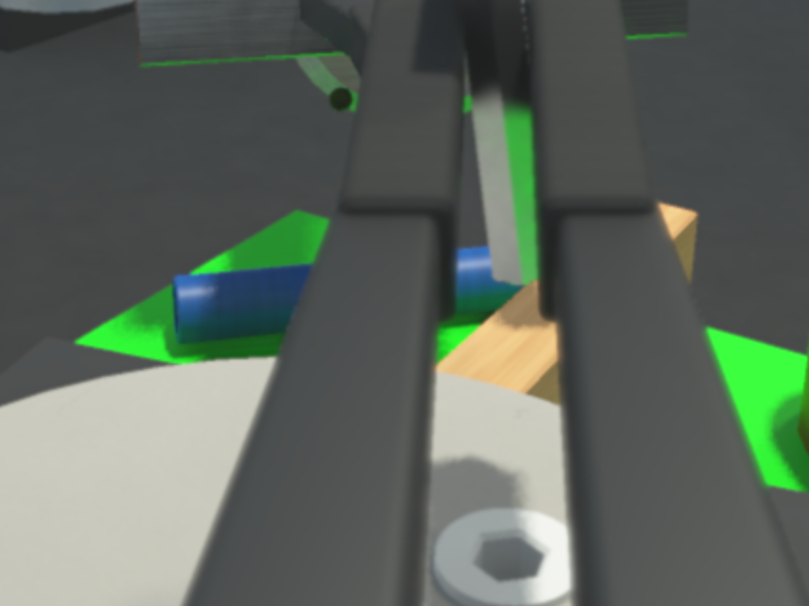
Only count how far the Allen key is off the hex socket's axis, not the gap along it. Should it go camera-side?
Yes.
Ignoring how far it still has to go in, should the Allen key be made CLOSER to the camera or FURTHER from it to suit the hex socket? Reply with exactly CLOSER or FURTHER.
CLOSER
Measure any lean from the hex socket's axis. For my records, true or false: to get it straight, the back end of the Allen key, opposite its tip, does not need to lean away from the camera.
False
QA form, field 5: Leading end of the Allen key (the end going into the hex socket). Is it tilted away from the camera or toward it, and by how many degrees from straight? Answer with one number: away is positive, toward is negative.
3°
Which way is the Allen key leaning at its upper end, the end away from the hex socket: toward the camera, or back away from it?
Toward the camera
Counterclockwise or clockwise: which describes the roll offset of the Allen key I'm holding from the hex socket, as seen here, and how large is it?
Counterclockwise, 16°.
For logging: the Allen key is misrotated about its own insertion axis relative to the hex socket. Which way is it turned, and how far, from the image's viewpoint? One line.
counterclockwise 16 degrees
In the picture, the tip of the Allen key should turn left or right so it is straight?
left
